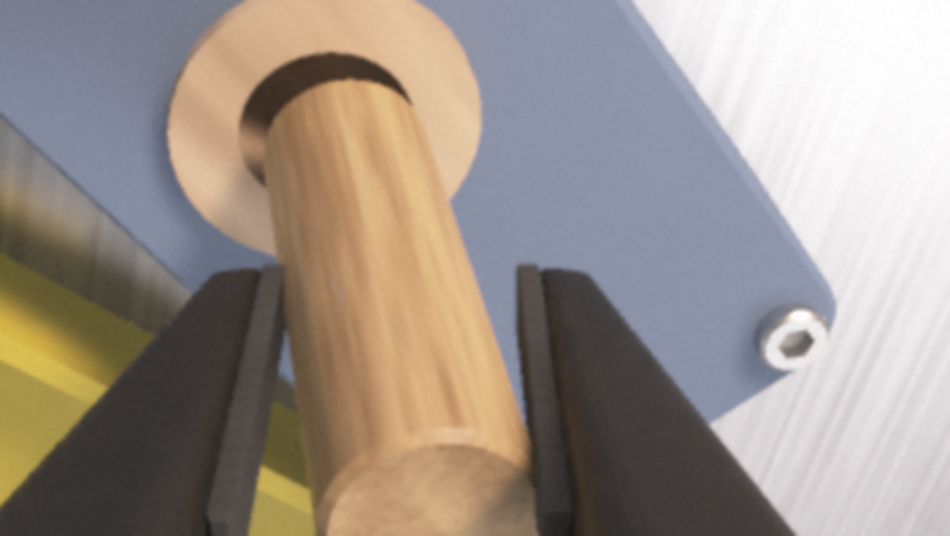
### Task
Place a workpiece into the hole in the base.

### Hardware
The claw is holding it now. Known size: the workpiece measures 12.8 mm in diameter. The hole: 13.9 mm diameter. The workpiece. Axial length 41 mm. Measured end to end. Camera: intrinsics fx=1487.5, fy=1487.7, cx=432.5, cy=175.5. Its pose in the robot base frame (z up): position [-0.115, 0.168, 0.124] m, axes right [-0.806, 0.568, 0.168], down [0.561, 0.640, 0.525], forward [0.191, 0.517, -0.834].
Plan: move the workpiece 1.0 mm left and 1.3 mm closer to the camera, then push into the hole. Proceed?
Yes. It's already straight, so go ahead.

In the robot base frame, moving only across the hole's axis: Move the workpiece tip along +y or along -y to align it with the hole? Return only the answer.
-y

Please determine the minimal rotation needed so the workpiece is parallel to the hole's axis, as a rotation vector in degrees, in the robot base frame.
[-1, 1, 0]

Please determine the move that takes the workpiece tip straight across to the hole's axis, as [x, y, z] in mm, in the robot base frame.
[0.3, -1.6, 0.0]

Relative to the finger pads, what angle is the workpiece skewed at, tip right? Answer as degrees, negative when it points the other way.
-10

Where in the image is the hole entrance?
[327, 131]

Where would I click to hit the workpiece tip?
[344, 150]

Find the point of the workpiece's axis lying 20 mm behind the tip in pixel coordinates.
[380, 299]

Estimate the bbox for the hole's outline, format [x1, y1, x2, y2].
[237, 51, 415, 206]

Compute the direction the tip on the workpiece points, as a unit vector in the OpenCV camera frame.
[-0.17, -0.51, 0.84]

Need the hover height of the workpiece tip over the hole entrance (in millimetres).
1.2

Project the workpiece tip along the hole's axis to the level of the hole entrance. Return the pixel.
[343, 142]

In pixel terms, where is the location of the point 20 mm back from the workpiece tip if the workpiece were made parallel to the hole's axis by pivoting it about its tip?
[380, 304]

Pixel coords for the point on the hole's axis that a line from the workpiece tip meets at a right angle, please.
[329, 139]
